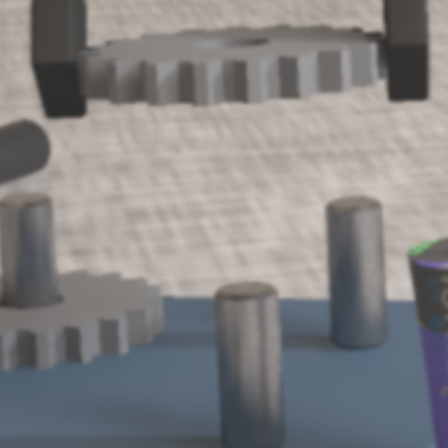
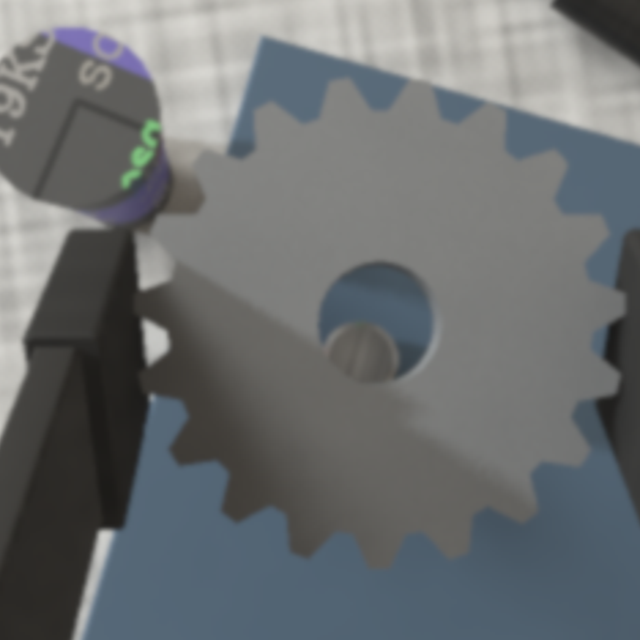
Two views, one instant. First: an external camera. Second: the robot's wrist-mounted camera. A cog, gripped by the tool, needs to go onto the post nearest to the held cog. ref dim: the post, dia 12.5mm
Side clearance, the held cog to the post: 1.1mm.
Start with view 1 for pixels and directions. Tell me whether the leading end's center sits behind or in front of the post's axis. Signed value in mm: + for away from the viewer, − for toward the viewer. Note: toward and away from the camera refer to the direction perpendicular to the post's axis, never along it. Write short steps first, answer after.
Leading end at (234, 84), post at (245, 287)
Gap along the axis ≈ 40.0 mm
Pushed straight on, it lands at (245, 291)
Its miss has a component of 3.6 px toward the viewer
Scale that way ≈ 1.25 px/mm
Offset = 3.6 / 1.25 = 2.9 mm
=> -2.9
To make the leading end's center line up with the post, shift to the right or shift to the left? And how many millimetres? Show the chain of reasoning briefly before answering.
Leading end at (234, 84), post at (245, 287)
Gap along the axis ≈ 40.0 mm
Pushed straight on, it lands at (245, 291)
Its miss has a component of 0.7 px to the left
Scale that way ≈ 5.25 px/mm
Offset = 0.7 / 5.25 = 0.1 mm
=> 0.1 mm right
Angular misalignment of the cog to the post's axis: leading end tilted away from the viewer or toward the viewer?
Toward
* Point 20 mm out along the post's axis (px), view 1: (240, 185)
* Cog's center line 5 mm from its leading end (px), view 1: (232, 58)
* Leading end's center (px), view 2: (375, 324)
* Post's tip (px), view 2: (360, 359)
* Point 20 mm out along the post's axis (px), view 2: (366, 354)
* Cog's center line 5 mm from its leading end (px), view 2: (378, 324)
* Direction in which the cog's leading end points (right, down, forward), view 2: [0.00, -0.01, 1.00]
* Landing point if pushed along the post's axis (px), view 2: (360, 341)
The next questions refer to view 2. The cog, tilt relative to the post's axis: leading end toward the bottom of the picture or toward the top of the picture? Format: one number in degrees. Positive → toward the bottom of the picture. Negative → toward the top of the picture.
-3
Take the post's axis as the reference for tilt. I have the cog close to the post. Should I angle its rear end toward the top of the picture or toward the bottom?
Top
